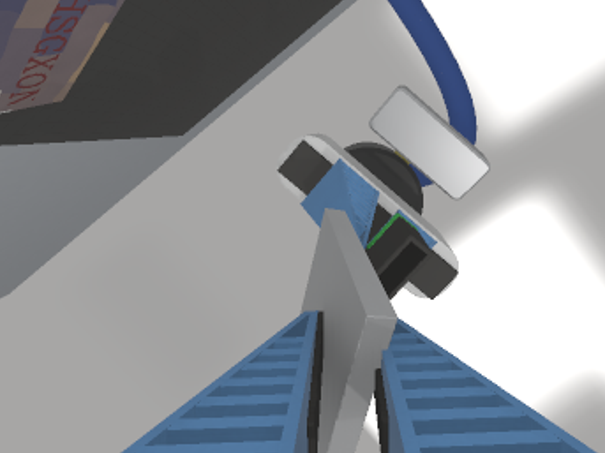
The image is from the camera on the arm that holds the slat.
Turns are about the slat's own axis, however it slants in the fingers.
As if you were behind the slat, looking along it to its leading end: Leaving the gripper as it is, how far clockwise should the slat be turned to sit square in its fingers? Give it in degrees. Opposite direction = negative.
-15

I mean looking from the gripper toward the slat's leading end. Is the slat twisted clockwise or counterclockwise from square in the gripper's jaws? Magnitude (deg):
15° clockwise

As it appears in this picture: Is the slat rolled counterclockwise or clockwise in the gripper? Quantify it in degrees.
15° clockwise
